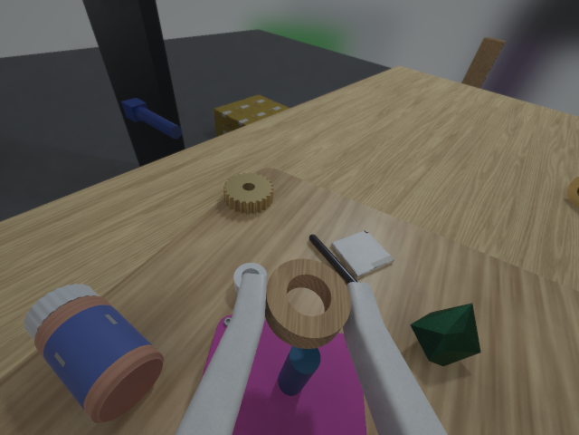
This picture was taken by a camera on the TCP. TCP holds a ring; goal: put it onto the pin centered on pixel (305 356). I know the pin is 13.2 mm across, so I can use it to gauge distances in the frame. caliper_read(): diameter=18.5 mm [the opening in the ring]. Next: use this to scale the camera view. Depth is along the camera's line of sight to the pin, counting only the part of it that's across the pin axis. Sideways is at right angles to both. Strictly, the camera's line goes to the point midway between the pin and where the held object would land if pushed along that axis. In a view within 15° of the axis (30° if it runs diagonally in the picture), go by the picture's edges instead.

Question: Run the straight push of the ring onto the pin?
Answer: Not yet. Shift the ring 10 mm to the right and 13 mm nearer to the camera. Then push it straight on.
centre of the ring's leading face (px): (303, 306)
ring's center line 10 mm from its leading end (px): (308, 295)
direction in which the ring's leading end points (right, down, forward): [-0.17, 0.70, 0.70]
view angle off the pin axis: 22 deg
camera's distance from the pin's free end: 12.6 cm
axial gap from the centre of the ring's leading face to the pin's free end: 10 mm
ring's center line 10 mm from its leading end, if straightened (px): (308, 294)
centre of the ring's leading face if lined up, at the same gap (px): (310, 346)
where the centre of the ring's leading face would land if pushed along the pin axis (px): (298, 317)
